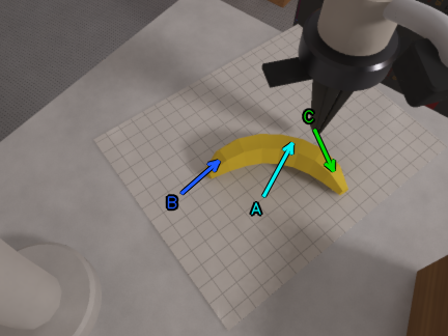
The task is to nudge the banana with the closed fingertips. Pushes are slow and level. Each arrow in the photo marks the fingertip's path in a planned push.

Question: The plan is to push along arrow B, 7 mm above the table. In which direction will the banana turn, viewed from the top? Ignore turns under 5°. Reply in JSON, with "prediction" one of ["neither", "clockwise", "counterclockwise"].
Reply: {"prediction": "clockwise"}
